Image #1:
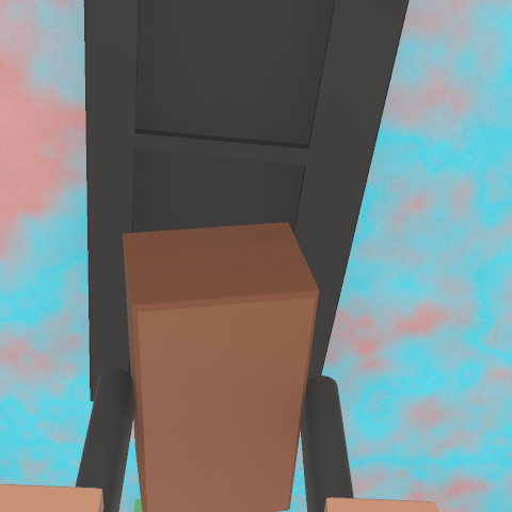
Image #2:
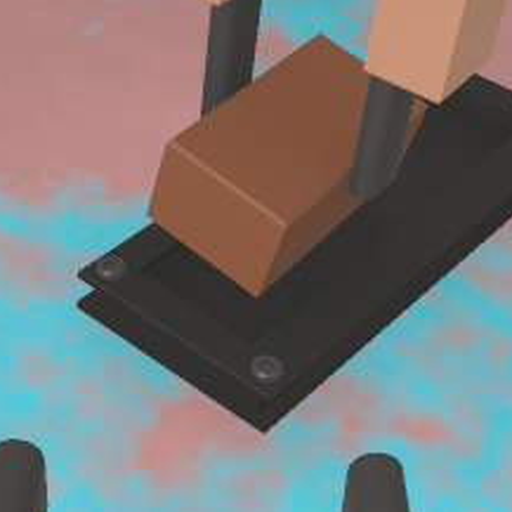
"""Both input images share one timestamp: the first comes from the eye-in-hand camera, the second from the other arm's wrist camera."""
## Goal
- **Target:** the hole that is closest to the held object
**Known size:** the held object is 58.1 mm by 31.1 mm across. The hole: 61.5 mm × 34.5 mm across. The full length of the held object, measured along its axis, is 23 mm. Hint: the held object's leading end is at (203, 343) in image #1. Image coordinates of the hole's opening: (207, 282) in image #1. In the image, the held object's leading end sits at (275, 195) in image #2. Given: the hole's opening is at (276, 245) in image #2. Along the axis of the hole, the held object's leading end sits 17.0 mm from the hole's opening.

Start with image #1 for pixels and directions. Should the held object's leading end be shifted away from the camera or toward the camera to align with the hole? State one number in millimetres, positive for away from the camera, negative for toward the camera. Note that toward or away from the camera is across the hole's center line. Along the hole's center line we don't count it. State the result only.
-3.8
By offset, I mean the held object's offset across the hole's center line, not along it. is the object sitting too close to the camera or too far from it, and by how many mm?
too far from the camera, 3.8 mm
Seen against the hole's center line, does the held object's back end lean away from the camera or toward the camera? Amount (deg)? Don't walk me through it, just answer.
0 degrees
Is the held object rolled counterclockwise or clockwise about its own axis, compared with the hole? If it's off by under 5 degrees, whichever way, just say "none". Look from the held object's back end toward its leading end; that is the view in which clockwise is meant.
none
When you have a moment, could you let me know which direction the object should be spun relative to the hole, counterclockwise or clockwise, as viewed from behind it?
Clockwise
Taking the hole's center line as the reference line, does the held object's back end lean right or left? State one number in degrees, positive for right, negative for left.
11
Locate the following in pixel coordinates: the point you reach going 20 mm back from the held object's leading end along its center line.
(219, 412)
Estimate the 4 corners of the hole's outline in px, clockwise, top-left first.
(134, 149), (306, 164), (266, 388), (128, 376)
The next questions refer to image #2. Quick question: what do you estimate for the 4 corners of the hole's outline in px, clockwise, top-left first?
(137, 270), (296, 161), (406, 221), (252, 344)
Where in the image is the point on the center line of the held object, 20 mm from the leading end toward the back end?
(300, 131)
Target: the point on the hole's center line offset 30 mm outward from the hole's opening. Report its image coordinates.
(293, 142)
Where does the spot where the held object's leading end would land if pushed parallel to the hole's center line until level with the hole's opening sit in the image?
(266, 252)
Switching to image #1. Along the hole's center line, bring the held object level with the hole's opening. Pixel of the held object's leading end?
(206, 295)
